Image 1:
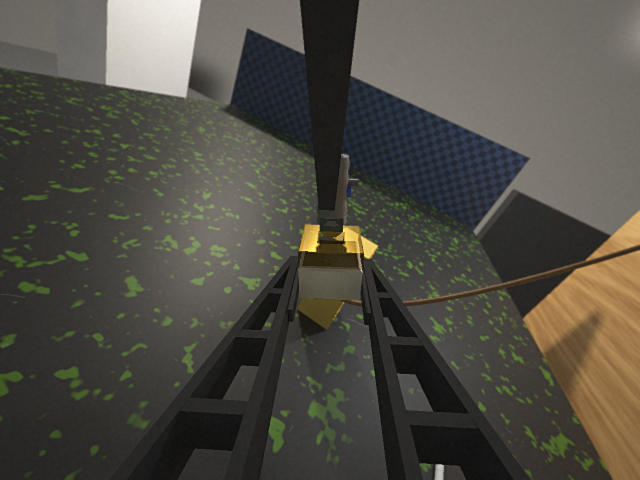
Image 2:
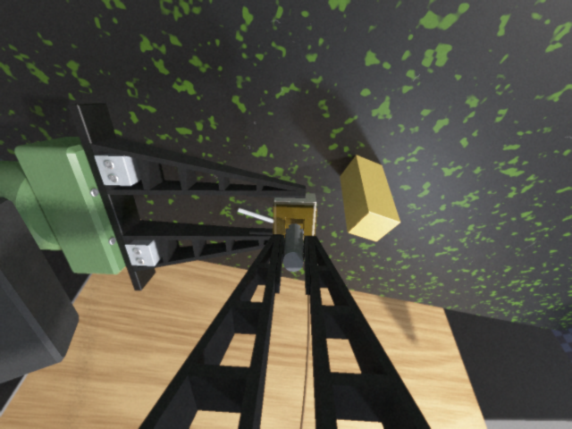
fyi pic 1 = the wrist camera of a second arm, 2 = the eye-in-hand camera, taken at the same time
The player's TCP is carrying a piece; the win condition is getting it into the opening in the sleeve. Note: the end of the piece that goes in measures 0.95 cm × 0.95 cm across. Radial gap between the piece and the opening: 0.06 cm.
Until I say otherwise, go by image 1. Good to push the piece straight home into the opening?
Yes. It's lined up and straight, so push it straight in.
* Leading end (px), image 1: (331, 234)
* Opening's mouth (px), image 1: (331, 237)
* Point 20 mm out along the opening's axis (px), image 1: (332, 191)
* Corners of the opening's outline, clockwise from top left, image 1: (319, 231), (343, 232), (344, 243), (318, 242)
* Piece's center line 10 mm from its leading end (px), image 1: (331, 212)
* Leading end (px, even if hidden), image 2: (294, 227)
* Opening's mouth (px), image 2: (294, 227)
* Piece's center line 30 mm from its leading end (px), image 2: (293, 258)
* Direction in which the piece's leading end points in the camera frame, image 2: [0.05, -0.45, 0.89]
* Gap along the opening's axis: 1 mm
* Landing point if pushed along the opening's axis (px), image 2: (294, 226)
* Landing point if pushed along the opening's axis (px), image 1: (330, 237)
